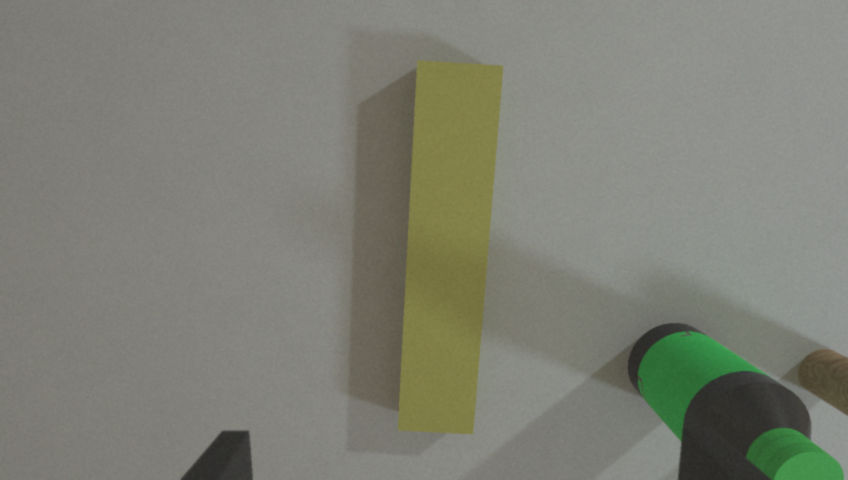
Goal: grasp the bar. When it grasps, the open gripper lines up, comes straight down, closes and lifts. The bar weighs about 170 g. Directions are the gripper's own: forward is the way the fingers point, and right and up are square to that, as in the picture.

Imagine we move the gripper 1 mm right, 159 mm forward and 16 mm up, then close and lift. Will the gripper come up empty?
No.

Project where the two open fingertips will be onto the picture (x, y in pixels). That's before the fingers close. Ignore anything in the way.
[348, 260] and [540, 259]

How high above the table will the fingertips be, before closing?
17 mm

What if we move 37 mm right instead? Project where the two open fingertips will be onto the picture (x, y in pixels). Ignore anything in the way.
[402, 463] and [829, 459]

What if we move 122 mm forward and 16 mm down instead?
[337, 341] and [552, 339]

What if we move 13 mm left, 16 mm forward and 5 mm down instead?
[226, 443] and [603, 440]

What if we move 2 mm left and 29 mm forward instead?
[276, 405] and [624, 402]
